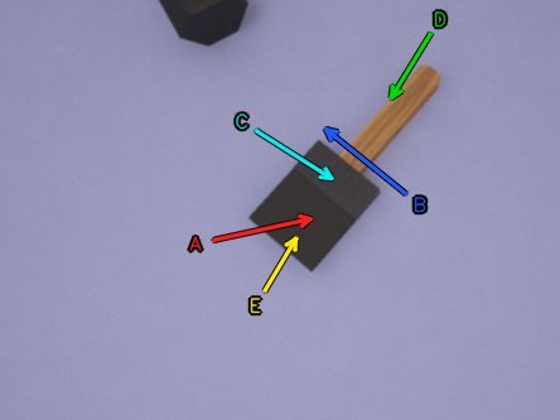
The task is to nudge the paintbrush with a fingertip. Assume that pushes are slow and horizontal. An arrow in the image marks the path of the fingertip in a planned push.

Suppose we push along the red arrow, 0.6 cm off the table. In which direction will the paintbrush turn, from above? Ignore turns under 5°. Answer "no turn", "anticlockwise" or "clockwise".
anticlockwise
